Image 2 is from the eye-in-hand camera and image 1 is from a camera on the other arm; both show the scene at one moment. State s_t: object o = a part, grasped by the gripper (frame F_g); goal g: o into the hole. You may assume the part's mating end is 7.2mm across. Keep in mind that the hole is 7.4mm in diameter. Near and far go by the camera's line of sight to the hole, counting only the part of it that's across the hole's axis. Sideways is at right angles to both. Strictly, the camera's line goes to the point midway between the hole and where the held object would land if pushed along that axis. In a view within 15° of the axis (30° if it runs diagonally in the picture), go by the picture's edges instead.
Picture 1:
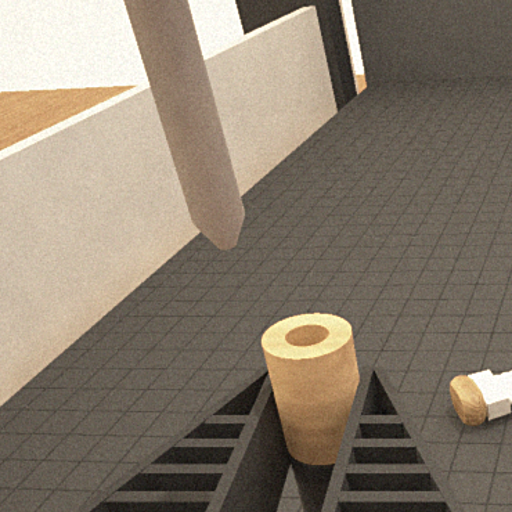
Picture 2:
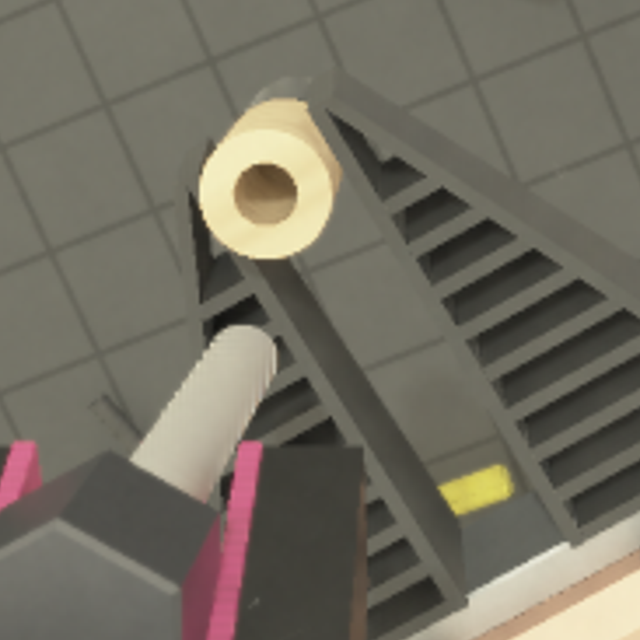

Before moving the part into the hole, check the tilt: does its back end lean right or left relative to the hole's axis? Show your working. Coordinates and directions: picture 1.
Tip at [227, 246]
20 mm back along its center line: [184, 99]
If it were straight, that would be at [189, 100]
The difference has a component of 5.2 px left
At about 8.3 px/mm, that's 5.2 / 8.3 = 0.6 mm
Its back end leans asin(0.6 / 20) = 2° that way, so its tip points right
Final answer: left
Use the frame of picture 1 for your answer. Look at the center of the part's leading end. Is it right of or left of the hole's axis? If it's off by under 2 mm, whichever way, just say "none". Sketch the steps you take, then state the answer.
Tip at [227, 246], hole at [307, 335]
Gap along the axis ≈ 21.1 mm
Pushed straight in, it lands at [258, 368]
Its miss has a component of 55.1 px left
Scale that way ≈ 6.27 px/mm
Offset = 55.1 / 6.27 = 8.8 mm
Final answer: left
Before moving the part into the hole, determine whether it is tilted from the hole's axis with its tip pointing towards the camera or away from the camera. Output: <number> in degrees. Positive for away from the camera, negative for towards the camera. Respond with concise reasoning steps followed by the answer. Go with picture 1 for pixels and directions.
If it were straight, the part would be seen about 68° from end-on
It's seen about 70° from end-on
Its back end leans 70 - 68 = 2° away from the camera, so its tip points towards the camera
Final answer: -2
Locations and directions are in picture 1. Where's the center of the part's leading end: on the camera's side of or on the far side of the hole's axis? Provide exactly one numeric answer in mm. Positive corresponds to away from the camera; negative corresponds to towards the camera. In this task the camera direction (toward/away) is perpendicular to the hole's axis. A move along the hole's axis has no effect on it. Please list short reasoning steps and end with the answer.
Picture 1: tip at [227, 246], hole at [307, 335]
Picture 2: tip at [250, 347], hole at [265, 194]
Let g be the gap along the axis, d the offset away from picture 1's camera, and s the offset to the right in picture 1
s ≈ -8.8 mm
In picture 1 it looks 14.3 mm out along the axis: 0.87 g + 0.49 d + 0.02 s = 14.3
In picture 2 it looks 6.0 mm across the axis (right is positive): -0.98 d + 0.19 s = 6.0
Solving: g = 21.0 mm, d = -7.8 mm
Final answer: -7.8
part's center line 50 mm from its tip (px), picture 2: [137, 529]
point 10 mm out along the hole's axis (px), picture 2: [255, 213]
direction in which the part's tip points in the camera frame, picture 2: [0.04, -0.15, 0.99]
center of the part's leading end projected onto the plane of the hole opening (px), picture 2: [272, 294]
